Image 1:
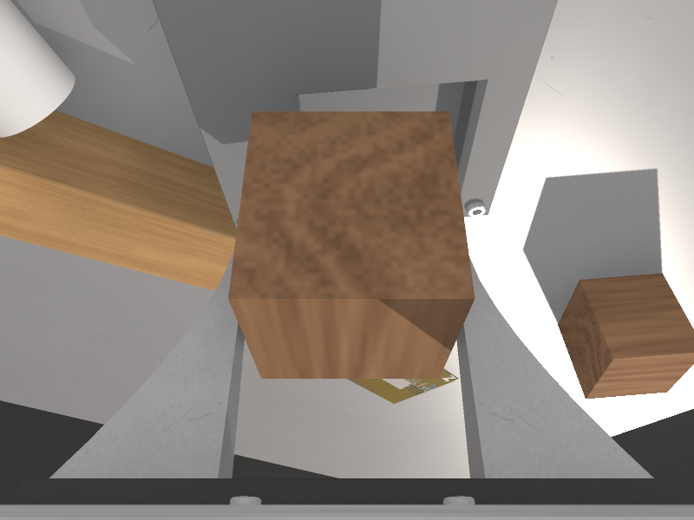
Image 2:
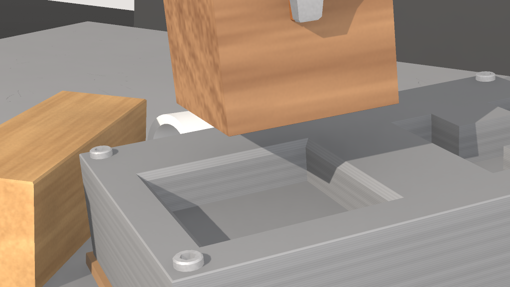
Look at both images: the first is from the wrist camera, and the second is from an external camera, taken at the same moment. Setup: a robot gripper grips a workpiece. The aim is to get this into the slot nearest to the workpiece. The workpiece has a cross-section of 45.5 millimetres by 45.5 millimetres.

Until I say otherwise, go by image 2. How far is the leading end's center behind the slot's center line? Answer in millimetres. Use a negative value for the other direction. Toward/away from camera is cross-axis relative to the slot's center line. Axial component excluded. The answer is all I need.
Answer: 15
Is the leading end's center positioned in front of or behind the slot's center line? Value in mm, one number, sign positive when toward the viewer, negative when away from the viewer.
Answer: -15
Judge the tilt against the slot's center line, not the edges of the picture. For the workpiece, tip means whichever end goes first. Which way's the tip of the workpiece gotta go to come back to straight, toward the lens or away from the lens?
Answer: Away
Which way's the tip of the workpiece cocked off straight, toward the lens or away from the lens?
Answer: Toward
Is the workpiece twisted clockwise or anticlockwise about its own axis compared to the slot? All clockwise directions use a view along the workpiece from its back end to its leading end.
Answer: clockwise
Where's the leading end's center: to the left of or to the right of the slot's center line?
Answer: right
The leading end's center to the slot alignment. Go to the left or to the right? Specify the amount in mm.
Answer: 7 mm left
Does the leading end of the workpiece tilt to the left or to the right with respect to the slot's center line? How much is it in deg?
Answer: 2° right
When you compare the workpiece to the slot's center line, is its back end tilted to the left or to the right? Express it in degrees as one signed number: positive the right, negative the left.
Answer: -2
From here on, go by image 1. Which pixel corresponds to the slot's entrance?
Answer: (385, 155)
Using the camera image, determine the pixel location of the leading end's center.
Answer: (350, 175)
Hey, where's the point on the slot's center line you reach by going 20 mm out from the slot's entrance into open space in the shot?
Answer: (393, 208)
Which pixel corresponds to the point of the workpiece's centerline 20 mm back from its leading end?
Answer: (350, 237)
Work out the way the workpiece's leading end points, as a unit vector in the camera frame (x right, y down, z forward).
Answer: [0.00, -0.86, 0.52]
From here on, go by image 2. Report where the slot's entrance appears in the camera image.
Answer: (261, 184)
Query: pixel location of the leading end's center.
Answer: (281, 103)
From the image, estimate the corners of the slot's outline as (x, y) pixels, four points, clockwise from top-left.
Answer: (144, 174), (305, 140), (392, 196), (204, 241)
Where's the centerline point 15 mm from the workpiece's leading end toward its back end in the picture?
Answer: (275, 47)
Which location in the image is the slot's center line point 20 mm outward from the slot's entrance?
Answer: (256, 110)
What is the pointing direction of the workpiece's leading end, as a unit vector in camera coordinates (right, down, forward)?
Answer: [0.10, 0.96, 0.27]
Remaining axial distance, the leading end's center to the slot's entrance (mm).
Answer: 17 mm
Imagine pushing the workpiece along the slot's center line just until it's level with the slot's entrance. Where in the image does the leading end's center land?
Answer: (285, 162)
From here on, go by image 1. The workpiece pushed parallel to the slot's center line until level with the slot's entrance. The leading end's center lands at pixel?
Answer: (345, 129)
